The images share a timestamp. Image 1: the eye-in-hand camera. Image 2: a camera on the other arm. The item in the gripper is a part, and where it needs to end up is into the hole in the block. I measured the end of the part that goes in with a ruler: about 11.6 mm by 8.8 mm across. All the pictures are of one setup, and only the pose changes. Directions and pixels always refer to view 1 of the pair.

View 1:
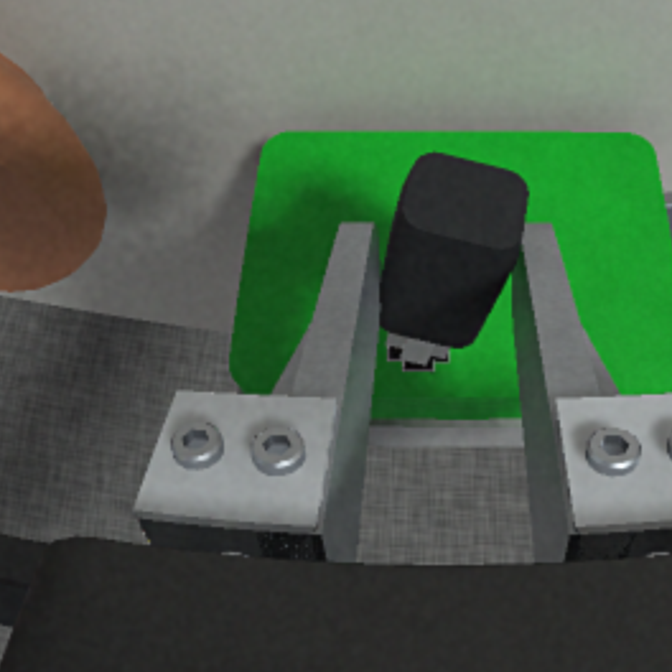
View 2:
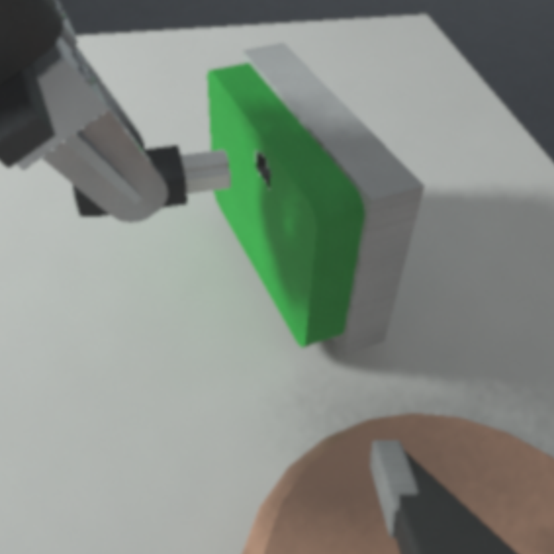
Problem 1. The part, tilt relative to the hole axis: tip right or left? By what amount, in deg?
Left, 9°

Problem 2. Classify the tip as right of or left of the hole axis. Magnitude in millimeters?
Right, 0.1 mm

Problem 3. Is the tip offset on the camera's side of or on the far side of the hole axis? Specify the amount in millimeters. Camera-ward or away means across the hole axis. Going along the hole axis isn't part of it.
Camera's side, 3.6 mm
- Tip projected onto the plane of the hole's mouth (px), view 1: (420, 360)
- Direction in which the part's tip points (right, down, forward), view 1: [-0.16, 0.56, 0.82]
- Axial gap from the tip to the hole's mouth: 12.8 mm

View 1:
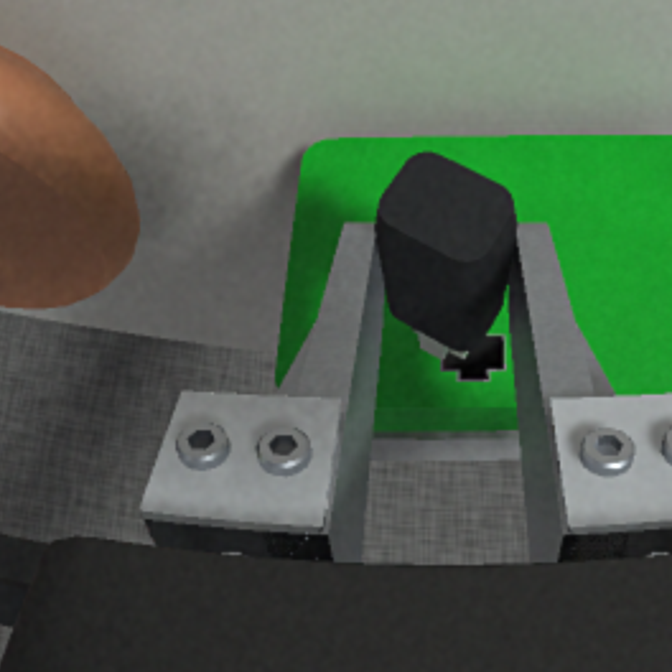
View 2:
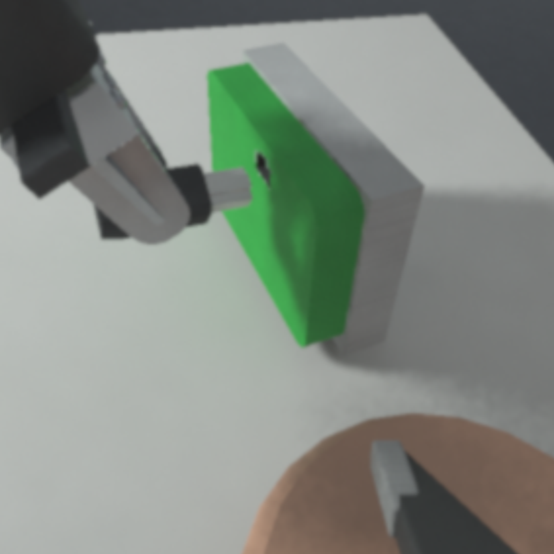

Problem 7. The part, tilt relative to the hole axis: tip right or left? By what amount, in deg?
Left, 1°

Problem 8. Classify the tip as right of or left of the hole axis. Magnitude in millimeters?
Left, 5.3 mm

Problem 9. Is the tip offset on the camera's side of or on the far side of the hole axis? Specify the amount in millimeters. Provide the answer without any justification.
Far side, 1.2 mm
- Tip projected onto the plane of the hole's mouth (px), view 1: (446, 348)
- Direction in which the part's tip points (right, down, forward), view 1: [0.00, 0.53, 0.85]
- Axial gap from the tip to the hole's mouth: 8.3 mm

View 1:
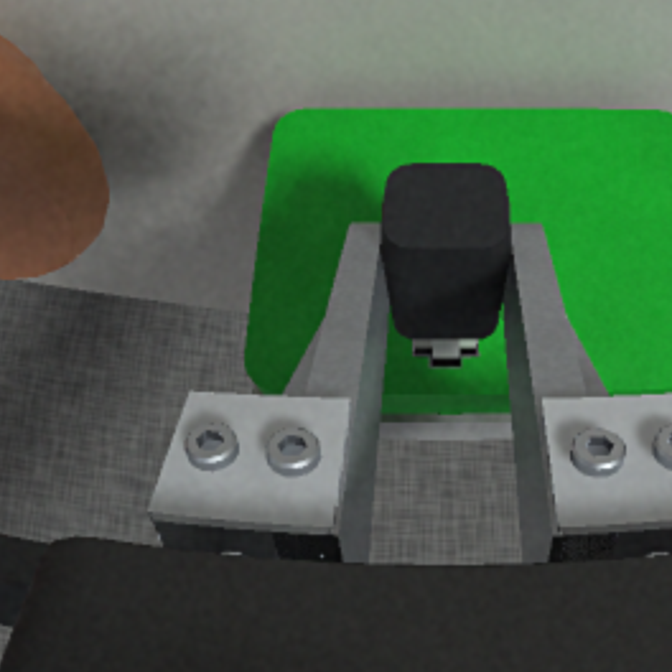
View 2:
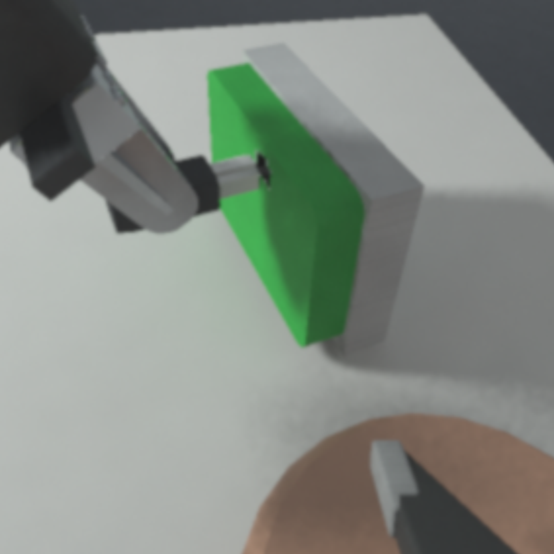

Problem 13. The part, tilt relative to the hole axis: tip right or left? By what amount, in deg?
0°

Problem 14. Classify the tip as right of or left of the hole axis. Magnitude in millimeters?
0.0 mm

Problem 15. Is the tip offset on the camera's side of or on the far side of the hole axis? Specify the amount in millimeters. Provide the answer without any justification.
0.0 mm
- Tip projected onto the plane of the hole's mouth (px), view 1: (445, 337)
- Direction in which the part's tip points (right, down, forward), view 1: [0.00, 0.53, 0.85]
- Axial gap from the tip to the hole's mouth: 3.8 mm

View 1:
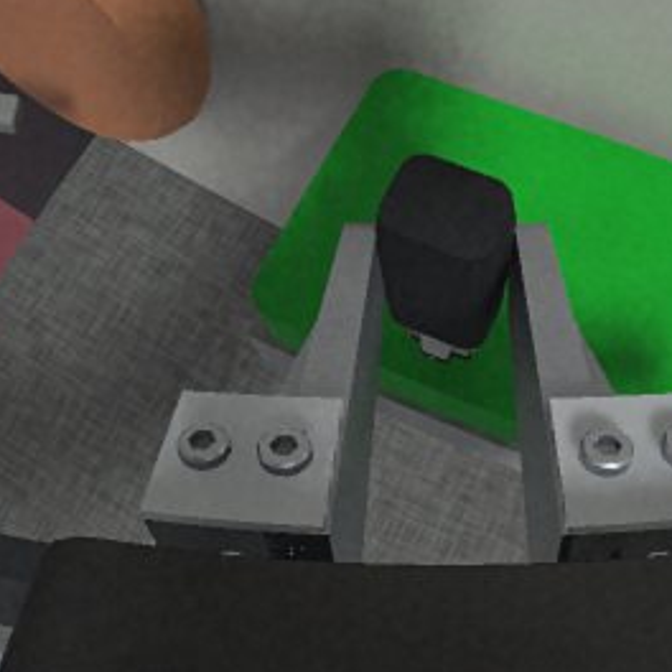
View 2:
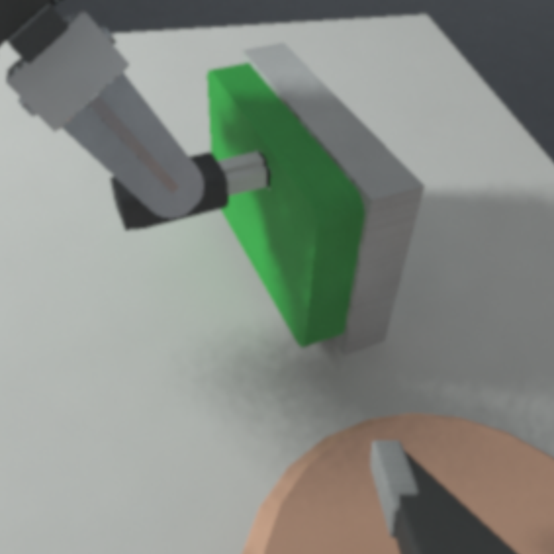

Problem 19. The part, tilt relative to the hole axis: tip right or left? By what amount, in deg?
0°

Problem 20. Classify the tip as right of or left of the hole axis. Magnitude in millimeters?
0.0 mm

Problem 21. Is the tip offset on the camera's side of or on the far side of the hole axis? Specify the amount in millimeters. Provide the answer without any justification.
Camera's side, 0.3 mm
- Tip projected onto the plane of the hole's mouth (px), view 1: (445, 332)
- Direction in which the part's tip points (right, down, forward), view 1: [0.00, 0.53, 0.85]
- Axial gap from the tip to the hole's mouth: 0.9 mm

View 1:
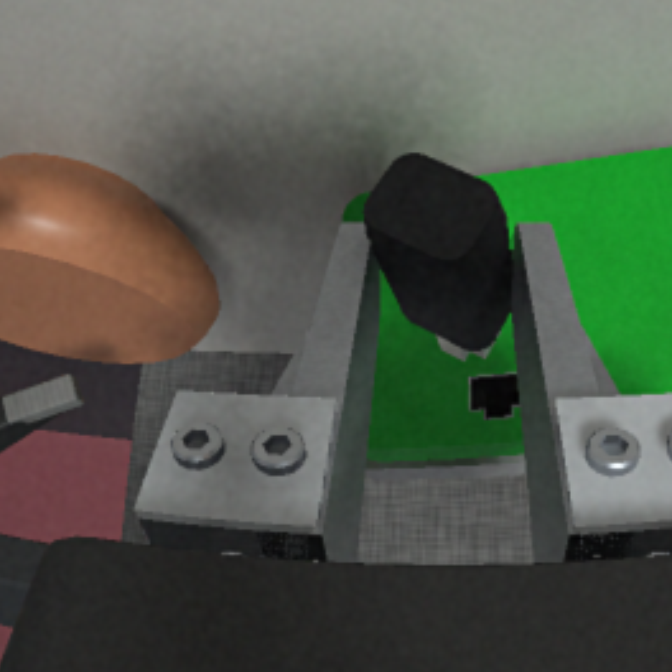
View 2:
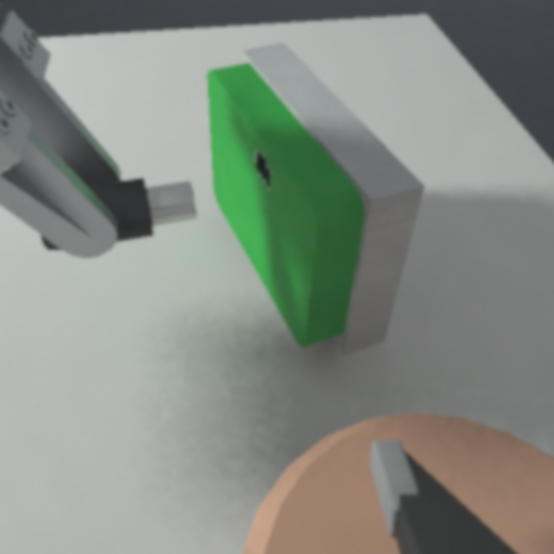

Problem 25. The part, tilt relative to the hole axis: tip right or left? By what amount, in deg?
Left, 9°

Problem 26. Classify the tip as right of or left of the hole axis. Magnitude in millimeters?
Left, 0.2 mm

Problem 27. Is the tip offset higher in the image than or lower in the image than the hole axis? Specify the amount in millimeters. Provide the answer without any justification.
Higher, 5.5 mm
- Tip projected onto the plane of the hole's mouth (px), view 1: (496, 368)
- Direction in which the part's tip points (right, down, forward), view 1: [0.13, 0.53, 0.84]
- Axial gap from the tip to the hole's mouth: 25.6 mm
